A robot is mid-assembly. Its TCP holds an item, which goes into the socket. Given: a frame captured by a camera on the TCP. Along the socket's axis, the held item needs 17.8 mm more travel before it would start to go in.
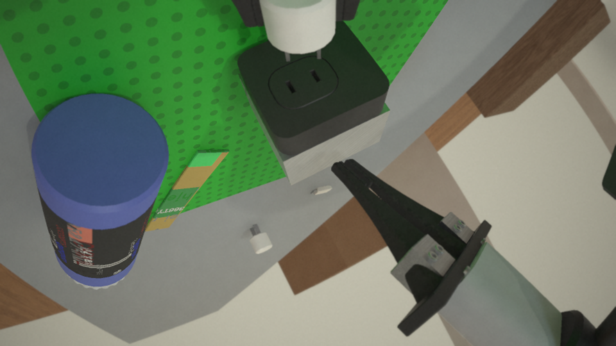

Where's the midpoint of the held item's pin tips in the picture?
[303, 54]

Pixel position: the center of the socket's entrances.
[303, 81]

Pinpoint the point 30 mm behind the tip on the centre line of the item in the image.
[298, 2]

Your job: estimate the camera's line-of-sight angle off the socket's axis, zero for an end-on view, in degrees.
34°

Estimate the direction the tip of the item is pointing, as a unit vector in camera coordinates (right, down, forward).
[0.05, 0.32, 0.95]

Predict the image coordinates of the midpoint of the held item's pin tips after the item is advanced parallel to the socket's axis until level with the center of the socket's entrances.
[305, 78]

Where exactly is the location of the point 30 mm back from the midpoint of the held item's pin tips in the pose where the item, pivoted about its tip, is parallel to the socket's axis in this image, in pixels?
[298, 2]

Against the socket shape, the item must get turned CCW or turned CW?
CCW

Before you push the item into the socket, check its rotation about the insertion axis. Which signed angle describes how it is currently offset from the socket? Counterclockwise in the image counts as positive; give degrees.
-23°

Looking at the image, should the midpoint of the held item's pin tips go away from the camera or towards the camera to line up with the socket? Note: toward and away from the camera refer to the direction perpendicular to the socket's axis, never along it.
Towards

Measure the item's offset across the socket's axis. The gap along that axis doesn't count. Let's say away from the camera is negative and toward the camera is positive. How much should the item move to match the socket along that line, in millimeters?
+1.3 mm
